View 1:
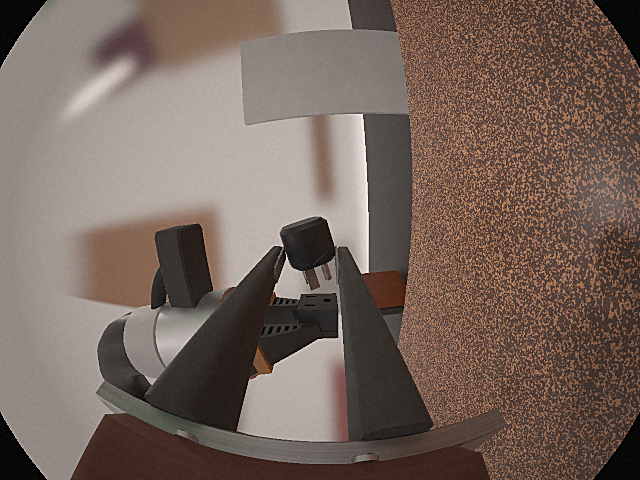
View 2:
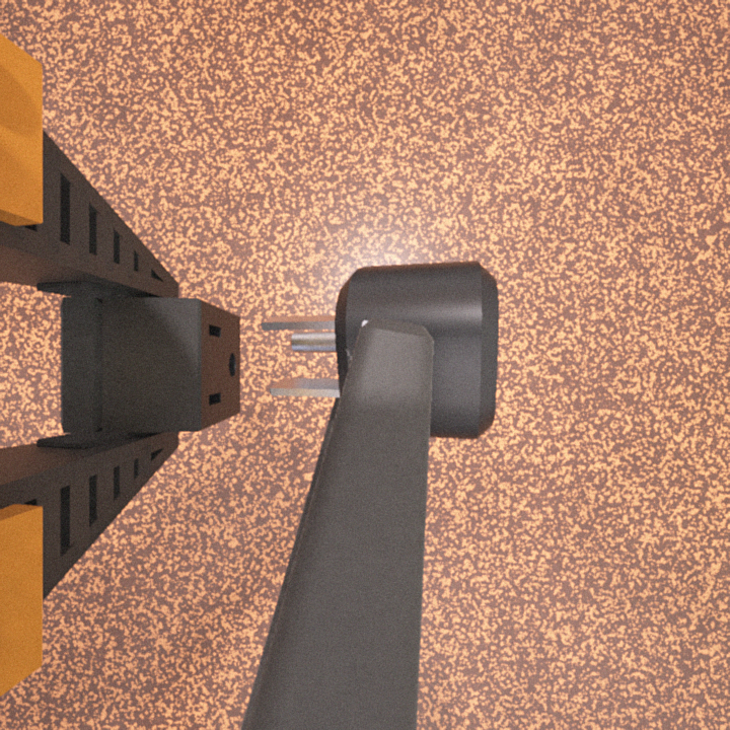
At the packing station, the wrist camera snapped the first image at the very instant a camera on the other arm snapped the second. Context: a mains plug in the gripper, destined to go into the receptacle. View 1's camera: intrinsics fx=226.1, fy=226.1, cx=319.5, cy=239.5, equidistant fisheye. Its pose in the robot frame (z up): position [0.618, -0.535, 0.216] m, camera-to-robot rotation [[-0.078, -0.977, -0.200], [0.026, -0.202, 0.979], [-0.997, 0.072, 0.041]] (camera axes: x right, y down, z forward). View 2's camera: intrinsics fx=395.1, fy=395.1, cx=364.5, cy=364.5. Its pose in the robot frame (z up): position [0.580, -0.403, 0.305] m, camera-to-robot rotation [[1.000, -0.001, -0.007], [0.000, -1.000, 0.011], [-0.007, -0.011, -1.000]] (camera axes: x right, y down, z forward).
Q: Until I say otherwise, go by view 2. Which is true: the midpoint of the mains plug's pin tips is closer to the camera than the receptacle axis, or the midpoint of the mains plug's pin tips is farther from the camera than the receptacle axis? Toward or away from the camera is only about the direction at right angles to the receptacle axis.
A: farther
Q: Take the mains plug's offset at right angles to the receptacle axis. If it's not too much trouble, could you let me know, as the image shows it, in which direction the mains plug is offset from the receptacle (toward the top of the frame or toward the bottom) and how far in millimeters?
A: Toward the top of the frame, 3 mm
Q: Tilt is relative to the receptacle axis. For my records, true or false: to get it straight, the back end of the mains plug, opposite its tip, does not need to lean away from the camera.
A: False
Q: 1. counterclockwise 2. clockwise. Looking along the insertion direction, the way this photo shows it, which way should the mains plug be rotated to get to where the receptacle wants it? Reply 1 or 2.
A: 2
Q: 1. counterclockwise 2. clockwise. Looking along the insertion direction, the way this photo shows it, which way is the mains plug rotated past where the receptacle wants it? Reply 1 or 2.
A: 1
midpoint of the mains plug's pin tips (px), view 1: (320, 282)
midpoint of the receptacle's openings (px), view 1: (318, 300)
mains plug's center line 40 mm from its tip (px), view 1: (301, 224)
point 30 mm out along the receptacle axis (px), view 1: (316, 256)
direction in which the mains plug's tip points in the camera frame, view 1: [0.29, 0.94, 0.20]
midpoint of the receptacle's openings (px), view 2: (223, 364)
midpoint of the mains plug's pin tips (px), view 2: (282, 348)
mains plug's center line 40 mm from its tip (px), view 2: (484, 348)
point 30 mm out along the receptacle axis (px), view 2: (373, 364)
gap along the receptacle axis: 11 mm
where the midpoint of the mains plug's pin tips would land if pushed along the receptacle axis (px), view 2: (226, 348)
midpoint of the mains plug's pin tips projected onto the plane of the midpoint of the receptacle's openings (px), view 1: (320, 298)
